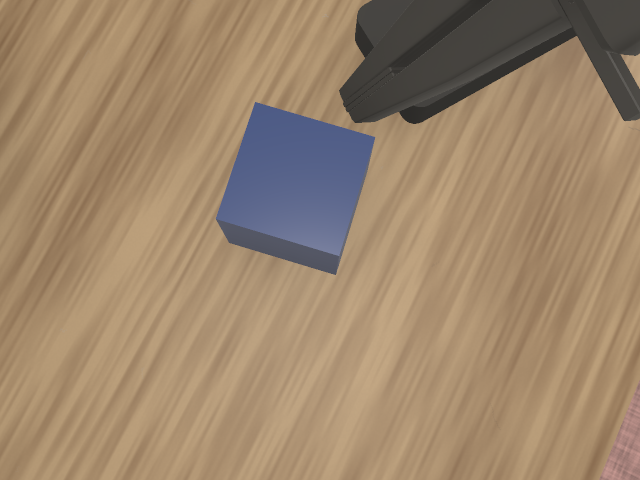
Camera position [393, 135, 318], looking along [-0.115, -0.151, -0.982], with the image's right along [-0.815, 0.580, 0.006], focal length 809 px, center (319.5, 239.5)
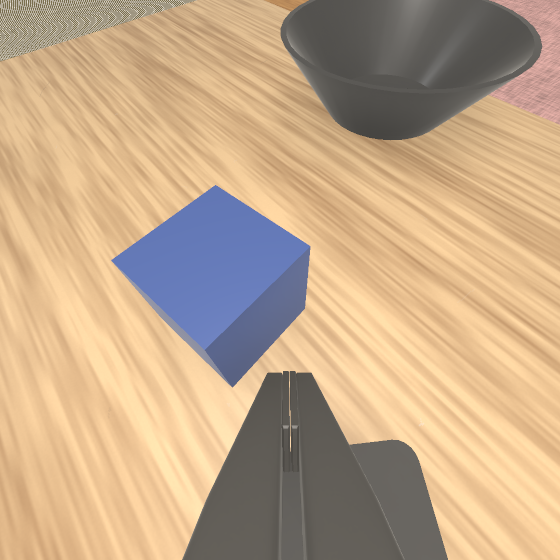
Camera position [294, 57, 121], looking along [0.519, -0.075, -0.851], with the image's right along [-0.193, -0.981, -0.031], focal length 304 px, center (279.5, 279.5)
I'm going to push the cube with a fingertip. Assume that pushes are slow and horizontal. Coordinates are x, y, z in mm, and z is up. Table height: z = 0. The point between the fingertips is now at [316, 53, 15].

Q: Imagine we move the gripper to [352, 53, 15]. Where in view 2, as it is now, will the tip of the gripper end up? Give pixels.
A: [271, 295]

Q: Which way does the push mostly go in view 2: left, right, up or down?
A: up

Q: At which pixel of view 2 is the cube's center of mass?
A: [224, 288]

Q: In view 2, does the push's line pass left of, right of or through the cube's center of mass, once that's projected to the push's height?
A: Right of it

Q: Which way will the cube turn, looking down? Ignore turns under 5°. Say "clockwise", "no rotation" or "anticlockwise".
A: anticlockwise

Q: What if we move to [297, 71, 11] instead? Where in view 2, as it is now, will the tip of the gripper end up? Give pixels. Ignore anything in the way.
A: [246, 467]

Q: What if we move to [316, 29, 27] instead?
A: [364, 365]
